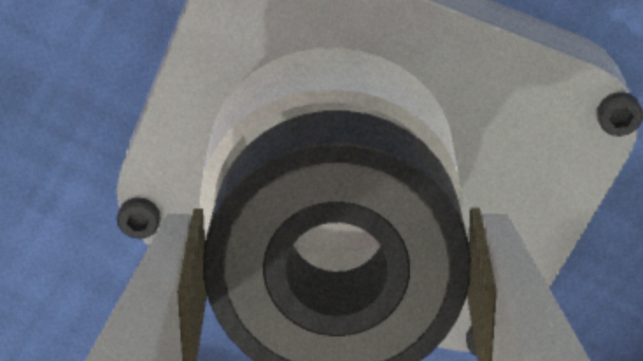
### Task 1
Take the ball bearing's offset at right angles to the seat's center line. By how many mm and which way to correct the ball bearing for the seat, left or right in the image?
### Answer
1 mm left
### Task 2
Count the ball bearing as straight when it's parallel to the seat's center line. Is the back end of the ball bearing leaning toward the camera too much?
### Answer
Yes
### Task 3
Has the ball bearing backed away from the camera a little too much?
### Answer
No
